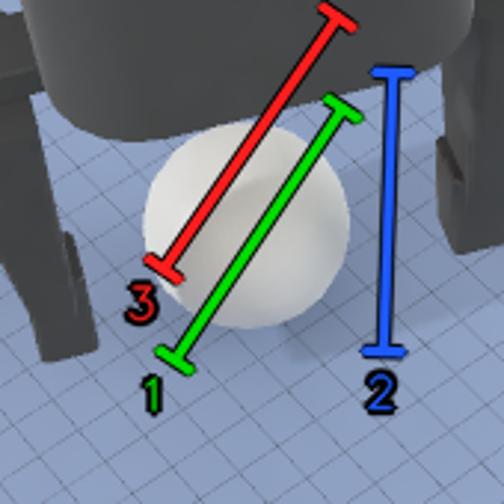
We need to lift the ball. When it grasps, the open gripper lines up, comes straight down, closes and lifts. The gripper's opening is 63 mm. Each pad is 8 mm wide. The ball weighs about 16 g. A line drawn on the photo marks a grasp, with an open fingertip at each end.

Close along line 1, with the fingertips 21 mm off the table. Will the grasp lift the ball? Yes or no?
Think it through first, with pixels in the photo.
Open fingertips: (174, 360) and (342, 108)
Way in: clear.
The fingers overlap it by 16 mm from their tips.
Width at the pads: 35 mm
Once gripped, the pads press on it about 10° from head-on.
Weight: about 16 g
Center of mass: (246, 225), 4 mm horizontally from the middle of where it's gripped
The pads can hold that.
Answer: Yes
